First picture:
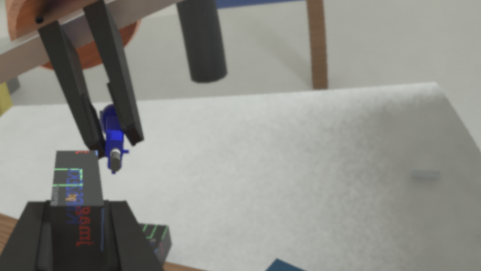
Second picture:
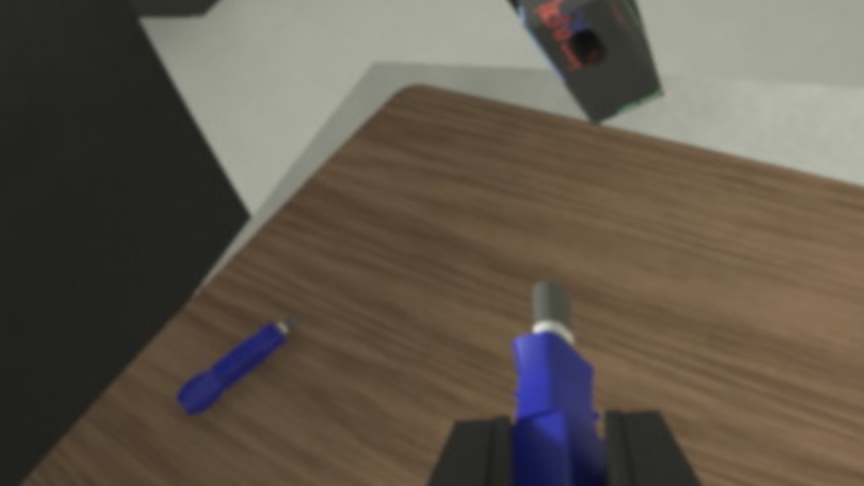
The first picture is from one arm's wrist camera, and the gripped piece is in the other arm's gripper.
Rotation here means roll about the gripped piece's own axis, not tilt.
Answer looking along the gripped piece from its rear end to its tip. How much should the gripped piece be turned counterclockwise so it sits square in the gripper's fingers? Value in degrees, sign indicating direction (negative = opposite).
-27

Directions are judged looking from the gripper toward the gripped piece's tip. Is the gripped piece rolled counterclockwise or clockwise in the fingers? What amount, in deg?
Counterclockwise, 27°

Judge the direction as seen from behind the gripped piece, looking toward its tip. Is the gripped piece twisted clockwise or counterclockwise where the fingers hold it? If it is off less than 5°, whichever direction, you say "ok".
Counterclockwise
